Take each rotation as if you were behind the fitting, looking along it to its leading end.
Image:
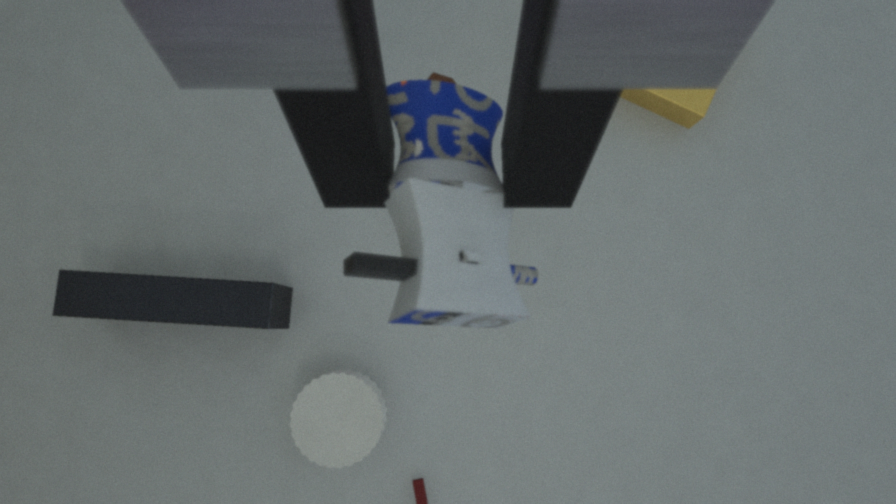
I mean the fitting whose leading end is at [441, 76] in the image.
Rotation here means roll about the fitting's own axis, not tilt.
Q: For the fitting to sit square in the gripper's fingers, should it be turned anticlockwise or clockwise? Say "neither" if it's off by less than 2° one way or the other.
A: Anticlockwise

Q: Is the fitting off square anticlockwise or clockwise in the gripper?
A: Clockwise
